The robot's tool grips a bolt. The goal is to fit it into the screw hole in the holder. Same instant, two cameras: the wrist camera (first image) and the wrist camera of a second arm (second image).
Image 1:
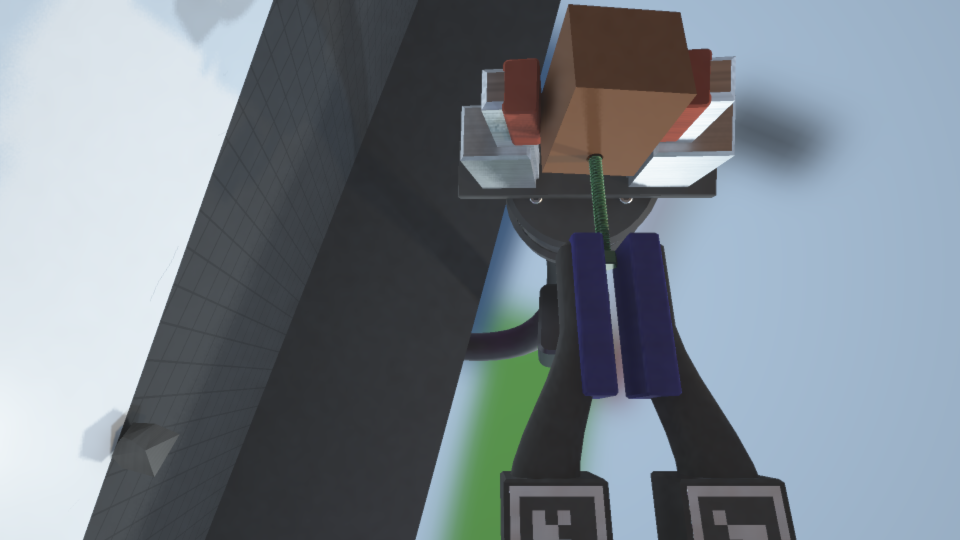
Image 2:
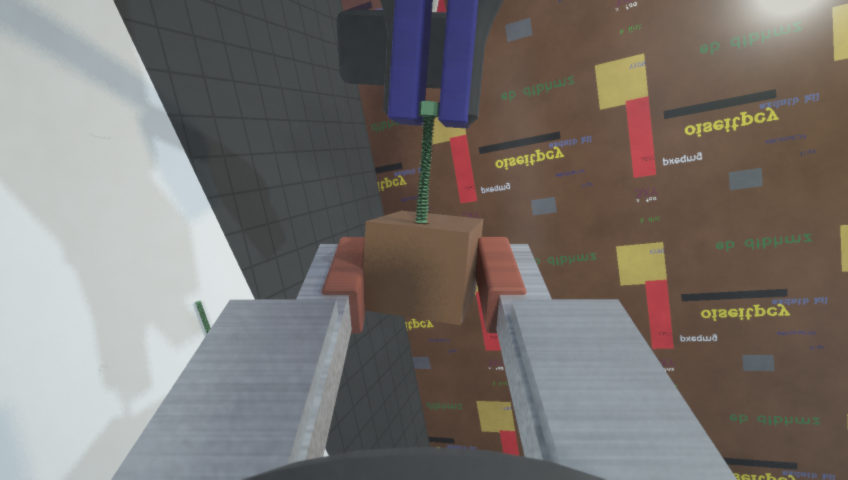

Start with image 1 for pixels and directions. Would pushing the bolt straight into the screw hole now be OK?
Yes. It's lined up and straight, so slide it straight in.

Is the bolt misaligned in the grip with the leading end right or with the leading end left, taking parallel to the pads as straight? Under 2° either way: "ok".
ok
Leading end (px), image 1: (594,158)
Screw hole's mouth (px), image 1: (594,158)
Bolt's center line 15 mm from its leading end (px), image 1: (600,217)
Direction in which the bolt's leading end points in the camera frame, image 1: [0.00, -0.94, 0.33]
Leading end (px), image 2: (421,222)
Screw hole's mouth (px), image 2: (421,223)
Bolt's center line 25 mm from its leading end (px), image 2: (429,109)
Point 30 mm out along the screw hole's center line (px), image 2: (431,86)
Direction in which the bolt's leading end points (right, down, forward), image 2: [-0.08, 0.98, 0.17]
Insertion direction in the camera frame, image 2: [-0.08, 0.98, 0.17]
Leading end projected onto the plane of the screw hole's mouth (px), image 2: (421,223)
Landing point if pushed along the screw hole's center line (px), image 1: (594,158)
